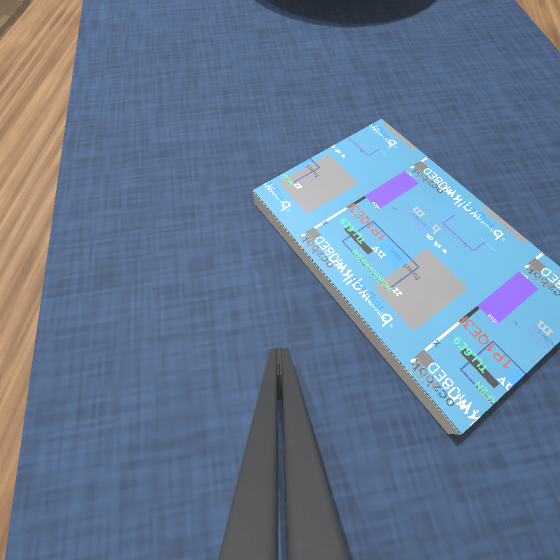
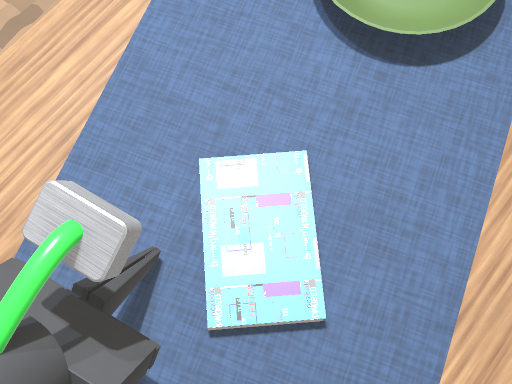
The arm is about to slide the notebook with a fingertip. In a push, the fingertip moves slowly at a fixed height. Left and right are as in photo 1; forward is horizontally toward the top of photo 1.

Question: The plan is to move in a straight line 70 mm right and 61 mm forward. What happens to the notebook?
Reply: It slides along with almost no turn.
